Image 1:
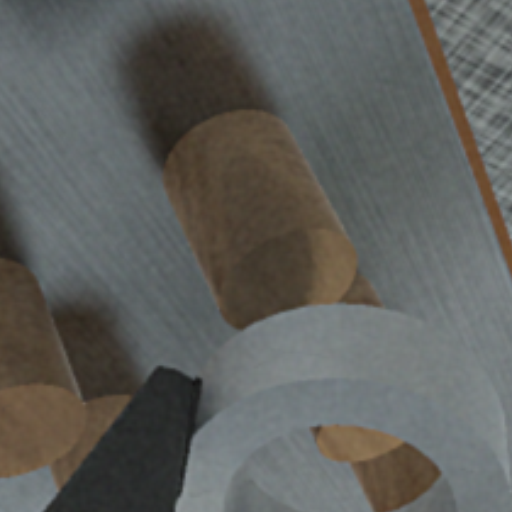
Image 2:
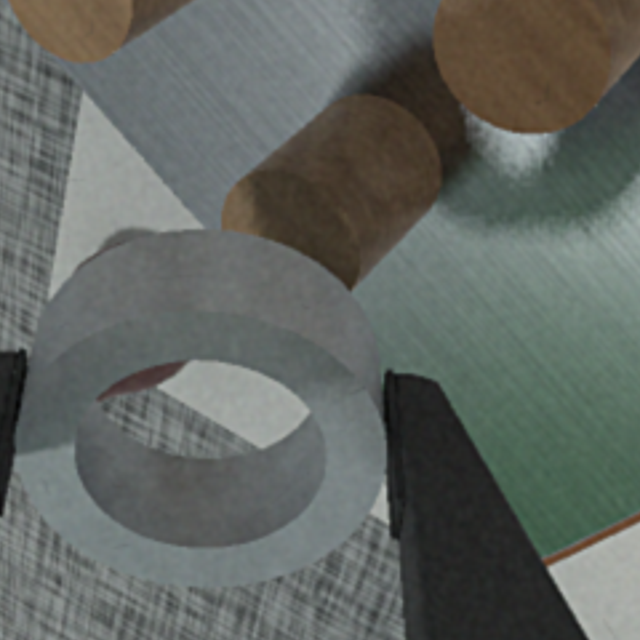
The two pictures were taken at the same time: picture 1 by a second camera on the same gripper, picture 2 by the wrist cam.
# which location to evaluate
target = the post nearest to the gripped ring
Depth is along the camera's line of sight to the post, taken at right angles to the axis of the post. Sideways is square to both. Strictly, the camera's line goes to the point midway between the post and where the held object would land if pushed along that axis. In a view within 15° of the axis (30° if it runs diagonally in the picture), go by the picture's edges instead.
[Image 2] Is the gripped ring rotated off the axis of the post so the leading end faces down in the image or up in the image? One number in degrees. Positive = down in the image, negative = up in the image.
-25
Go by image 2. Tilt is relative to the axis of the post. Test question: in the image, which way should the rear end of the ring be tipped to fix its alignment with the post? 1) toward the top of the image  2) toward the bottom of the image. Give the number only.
1
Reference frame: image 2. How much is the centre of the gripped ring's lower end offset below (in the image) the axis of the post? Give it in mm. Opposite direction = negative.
4.0
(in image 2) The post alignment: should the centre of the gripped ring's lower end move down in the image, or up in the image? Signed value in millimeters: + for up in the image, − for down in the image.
4.0
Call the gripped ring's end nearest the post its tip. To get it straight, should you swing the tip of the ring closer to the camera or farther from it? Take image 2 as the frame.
closer
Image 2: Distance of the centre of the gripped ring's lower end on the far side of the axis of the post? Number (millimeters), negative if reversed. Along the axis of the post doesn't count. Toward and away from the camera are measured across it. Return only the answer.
-1.9
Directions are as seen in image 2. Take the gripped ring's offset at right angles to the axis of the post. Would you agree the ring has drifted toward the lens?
Yes
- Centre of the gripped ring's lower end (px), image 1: (343, 437)
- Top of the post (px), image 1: (288, 283)
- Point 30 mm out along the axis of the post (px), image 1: (380, 466)
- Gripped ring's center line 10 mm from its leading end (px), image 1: (340, 494)
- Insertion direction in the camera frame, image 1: [-0.37, -0.75, 0.55]
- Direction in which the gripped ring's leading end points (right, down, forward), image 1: [0.05, -0.60, 0.80]
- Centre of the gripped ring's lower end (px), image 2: (205, 371)
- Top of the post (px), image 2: (289, 241)
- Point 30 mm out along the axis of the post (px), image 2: (152, 369)
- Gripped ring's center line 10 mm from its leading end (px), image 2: (201, 433)
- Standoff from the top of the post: 26.4 mm
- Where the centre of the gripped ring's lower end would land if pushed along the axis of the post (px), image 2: (321, 257)
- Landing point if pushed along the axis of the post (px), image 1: (263, 275)
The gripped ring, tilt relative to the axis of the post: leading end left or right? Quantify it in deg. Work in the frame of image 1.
17 degrees right
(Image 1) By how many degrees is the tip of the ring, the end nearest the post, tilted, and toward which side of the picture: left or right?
17° to the right
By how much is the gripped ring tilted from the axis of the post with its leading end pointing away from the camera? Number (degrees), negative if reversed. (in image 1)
24
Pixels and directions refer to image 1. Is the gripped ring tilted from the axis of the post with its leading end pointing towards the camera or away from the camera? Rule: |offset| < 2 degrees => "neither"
Away
